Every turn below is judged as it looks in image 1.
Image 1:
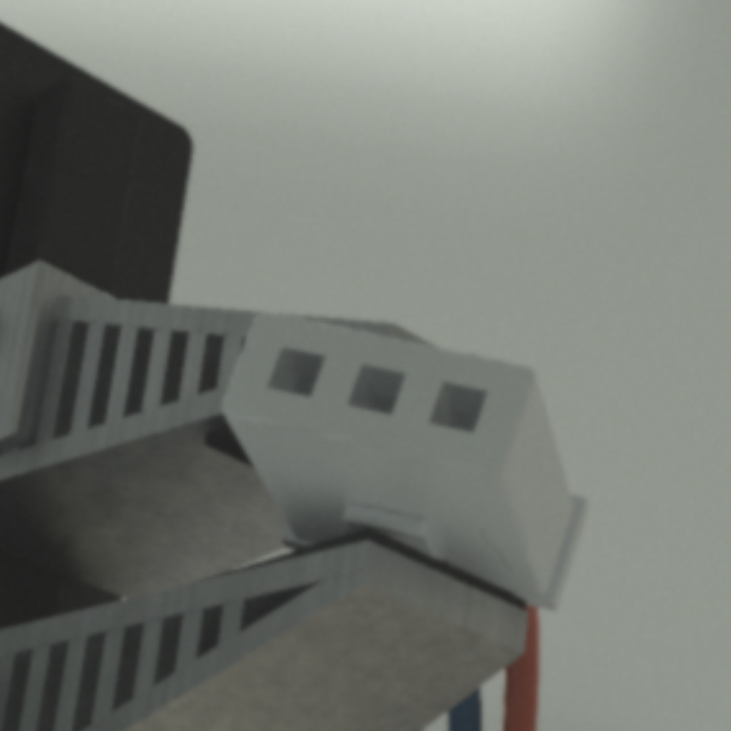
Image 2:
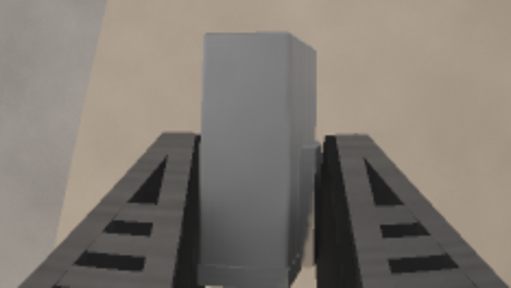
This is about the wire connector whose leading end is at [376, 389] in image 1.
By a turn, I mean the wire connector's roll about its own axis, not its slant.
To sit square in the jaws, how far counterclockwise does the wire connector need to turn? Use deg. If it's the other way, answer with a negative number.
12

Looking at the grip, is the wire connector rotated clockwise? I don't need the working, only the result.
Yes
